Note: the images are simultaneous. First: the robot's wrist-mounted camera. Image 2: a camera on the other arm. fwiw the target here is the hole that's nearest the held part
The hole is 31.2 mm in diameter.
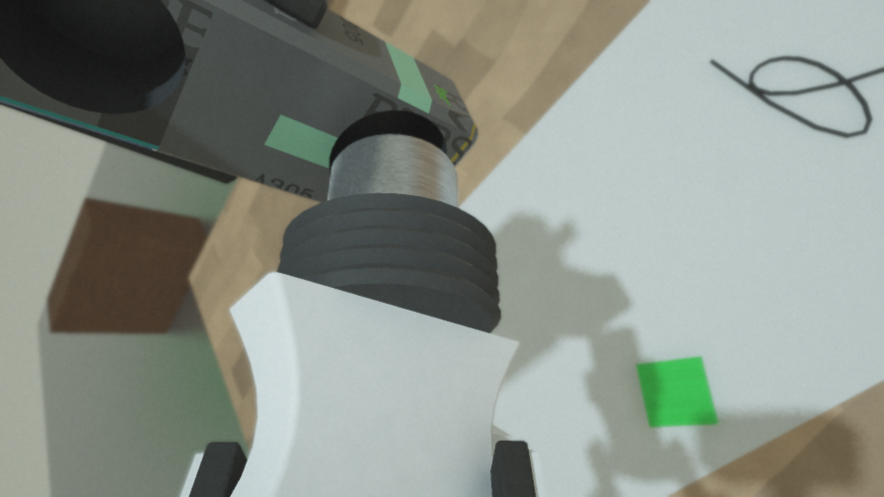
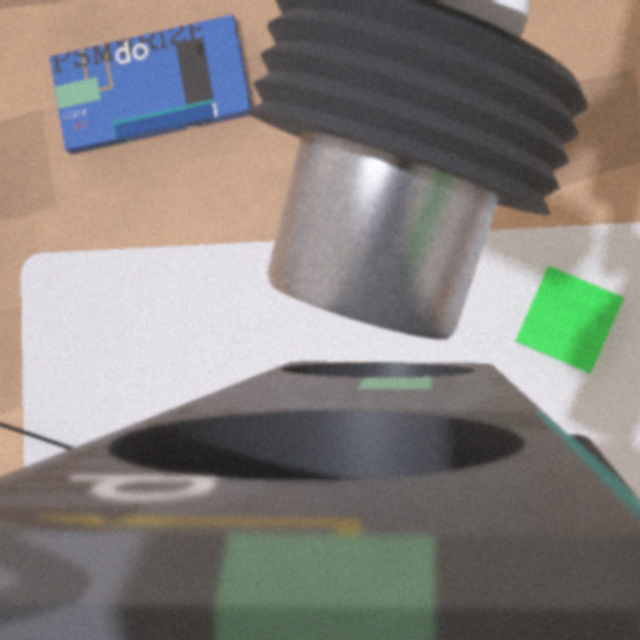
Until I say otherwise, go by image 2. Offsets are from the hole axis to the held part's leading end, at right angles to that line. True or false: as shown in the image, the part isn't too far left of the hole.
False

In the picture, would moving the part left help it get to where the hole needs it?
No

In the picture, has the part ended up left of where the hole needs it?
Yes

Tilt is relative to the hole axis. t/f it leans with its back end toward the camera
true

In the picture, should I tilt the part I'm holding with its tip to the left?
No

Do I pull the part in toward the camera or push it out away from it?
Push it out away from the camera, 1.9 mm.

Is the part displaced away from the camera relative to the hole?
No
